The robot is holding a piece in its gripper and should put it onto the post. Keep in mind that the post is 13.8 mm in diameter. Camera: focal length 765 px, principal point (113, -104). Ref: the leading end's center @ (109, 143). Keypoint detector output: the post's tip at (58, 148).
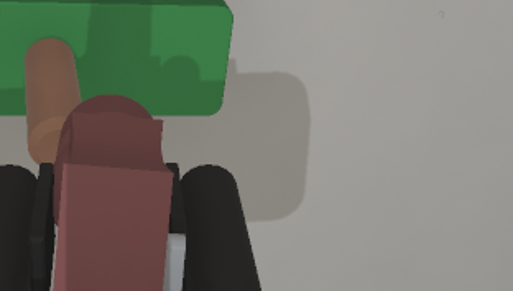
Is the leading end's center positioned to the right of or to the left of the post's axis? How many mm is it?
Right, 11.3 mm
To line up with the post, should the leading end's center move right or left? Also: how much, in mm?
Left, 11.3 mm
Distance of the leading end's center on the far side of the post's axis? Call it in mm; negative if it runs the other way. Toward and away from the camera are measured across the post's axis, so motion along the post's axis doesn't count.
-2.7
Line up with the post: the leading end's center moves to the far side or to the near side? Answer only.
Far side
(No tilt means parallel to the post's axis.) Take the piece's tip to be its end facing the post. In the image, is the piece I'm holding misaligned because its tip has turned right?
Yes
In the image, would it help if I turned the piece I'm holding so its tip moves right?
No
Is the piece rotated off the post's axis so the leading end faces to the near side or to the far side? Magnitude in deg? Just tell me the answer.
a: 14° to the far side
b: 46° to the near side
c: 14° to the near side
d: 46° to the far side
a
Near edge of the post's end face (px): (55, 130)
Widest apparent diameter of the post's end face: 44 px
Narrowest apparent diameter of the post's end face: 37 px
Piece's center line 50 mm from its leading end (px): (108, 264)
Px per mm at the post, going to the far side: 3.8
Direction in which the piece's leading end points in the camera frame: [0.00, -0.05, 1.00]
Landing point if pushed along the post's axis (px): (106, 129)
